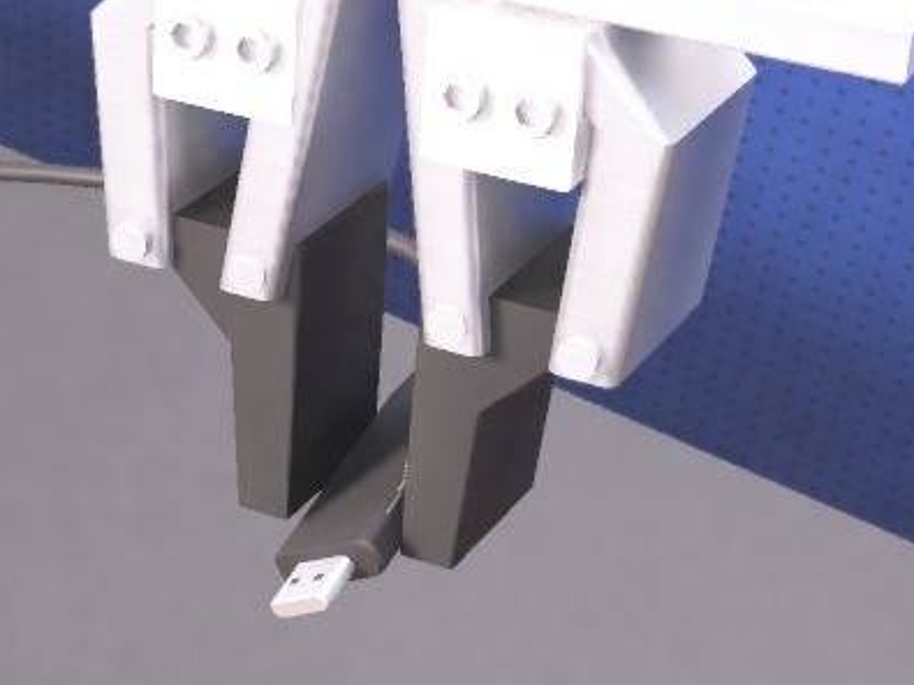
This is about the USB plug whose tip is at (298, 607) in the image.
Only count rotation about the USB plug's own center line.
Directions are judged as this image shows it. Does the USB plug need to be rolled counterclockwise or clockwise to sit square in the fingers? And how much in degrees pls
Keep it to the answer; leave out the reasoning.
30° clockwise
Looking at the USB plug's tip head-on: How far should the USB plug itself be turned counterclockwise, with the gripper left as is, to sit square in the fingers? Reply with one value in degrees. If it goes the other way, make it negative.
-30
